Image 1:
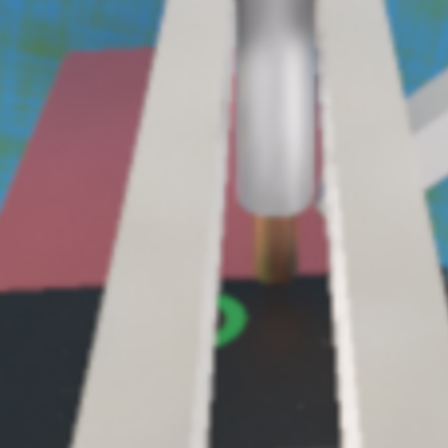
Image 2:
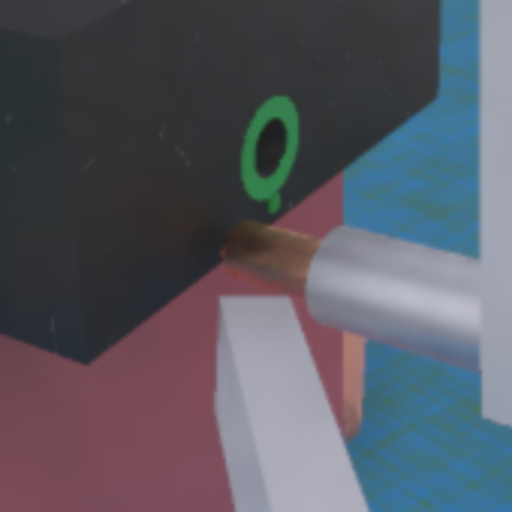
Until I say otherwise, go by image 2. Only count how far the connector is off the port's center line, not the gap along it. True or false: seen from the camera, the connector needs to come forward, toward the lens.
False
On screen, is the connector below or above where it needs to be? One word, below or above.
below
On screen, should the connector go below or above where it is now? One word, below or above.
above
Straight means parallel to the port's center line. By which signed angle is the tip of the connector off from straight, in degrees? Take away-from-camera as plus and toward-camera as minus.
+5°
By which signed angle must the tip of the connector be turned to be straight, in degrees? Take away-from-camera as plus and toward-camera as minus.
-5°
